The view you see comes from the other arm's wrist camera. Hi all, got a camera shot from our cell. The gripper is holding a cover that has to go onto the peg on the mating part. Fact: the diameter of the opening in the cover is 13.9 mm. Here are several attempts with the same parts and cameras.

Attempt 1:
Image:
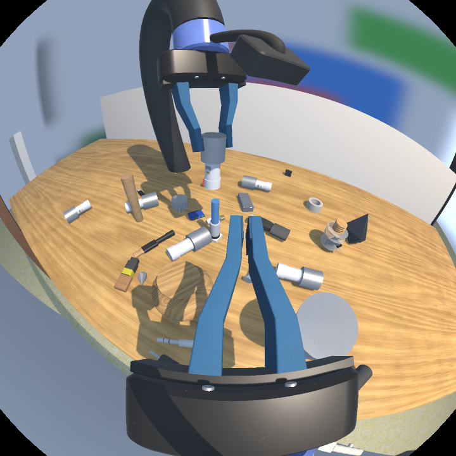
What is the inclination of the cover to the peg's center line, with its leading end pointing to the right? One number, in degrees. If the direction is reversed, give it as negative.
0

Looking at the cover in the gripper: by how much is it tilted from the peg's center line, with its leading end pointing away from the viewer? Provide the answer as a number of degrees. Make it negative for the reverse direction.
0

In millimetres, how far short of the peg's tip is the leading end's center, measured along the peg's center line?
28 mm

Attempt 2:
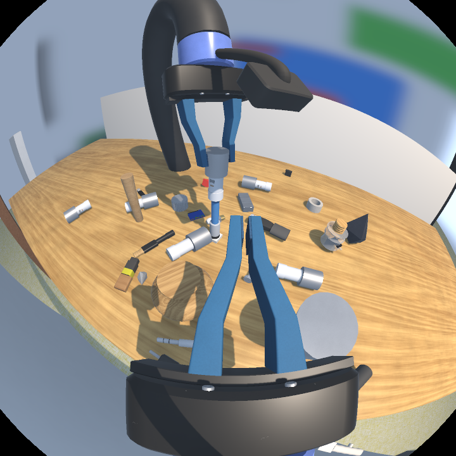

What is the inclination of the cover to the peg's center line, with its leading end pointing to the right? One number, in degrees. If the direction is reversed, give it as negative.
0

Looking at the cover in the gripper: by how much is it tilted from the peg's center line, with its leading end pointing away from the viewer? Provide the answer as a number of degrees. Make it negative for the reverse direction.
0

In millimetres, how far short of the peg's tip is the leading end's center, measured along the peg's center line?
7 mm

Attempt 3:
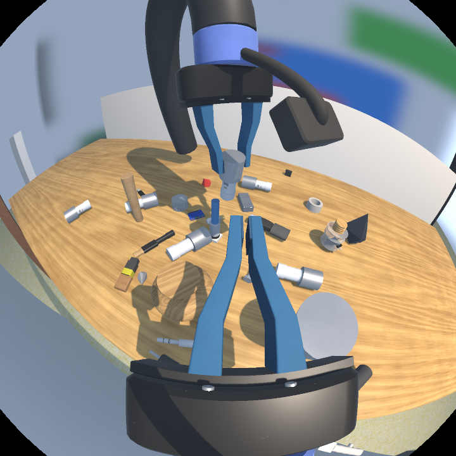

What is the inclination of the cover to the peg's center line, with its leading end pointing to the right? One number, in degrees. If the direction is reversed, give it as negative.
-2

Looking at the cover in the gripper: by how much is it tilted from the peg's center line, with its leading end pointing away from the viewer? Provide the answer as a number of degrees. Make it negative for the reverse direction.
13

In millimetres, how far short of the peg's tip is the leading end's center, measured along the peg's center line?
4 mm

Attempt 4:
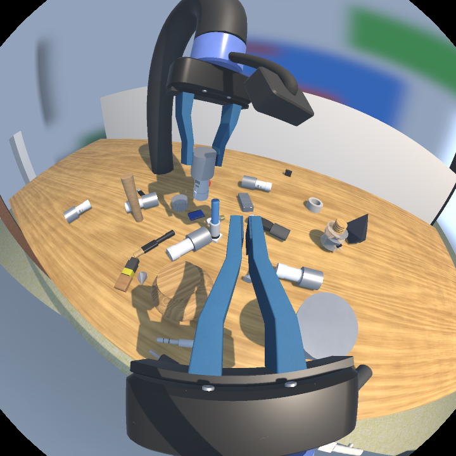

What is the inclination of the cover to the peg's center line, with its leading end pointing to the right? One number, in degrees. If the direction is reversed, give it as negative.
-4

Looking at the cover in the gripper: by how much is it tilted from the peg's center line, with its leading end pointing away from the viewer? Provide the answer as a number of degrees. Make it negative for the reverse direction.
8

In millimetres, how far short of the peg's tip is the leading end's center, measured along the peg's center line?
8 mm

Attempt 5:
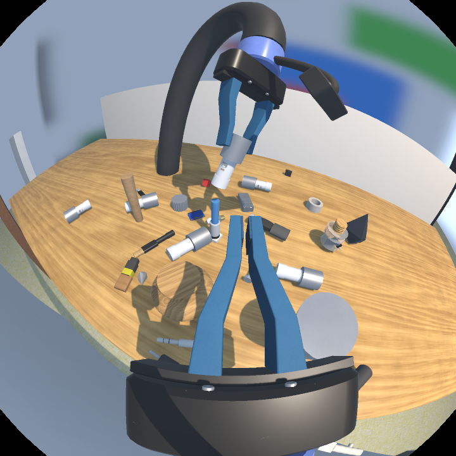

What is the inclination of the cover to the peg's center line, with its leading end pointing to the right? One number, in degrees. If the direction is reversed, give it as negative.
-21

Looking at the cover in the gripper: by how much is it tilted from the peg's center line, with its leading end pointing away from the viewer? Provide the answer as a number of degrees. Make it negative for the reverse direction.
-12

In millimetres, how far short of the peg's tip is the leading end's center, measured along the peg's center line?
31 mm

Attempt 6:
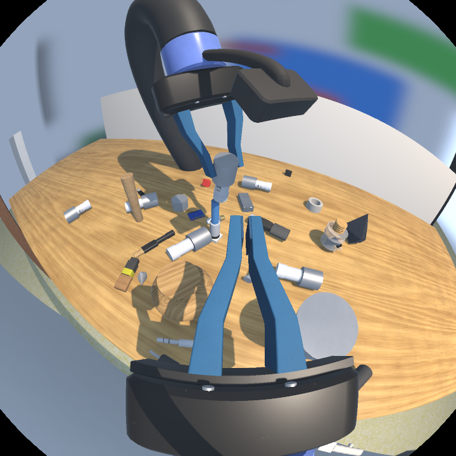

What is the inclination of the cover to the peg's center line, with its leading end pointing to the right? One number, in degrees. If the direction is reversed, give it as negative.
-4

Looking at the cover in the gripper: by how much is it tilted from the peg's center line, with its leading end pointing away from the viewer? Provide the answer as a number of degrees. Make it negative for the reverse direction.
17

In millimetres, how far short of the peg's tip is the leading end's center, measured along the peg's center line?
4 mm
